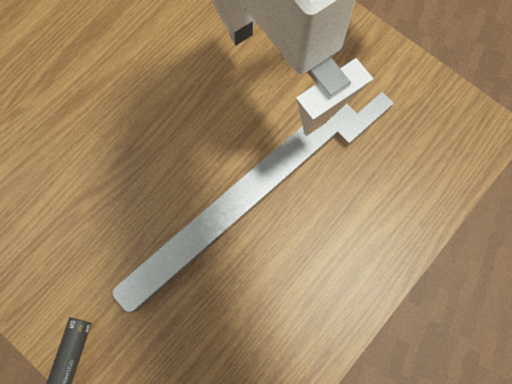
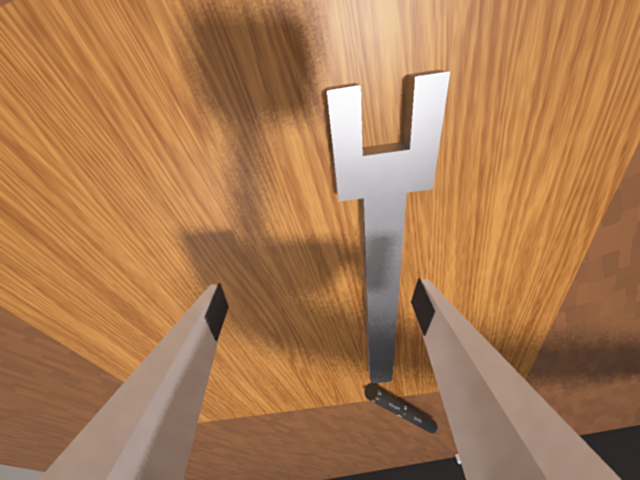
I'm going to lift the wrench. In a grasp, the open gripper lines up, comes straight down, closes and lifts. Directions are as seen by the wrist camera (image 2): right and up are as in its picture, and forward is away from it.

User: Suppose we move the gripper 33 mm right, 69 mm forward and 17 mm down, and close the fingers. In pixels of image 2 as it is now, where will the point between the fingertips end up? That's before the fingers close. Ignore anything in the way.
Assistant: [367, 296]

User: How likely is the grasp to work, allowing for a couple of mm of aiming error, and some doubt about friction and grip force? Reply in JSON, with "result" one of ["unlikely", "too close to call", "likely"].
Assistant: {"result": "likely"}

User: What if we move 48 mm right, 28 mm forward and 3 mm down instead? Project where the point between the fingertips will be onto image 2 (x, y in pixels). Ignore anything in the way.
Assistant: [409, 287]

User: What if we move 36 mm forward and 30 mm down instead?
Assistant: [319, 332]

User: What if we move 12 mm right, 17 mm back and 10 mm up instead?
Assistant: [352, 274]
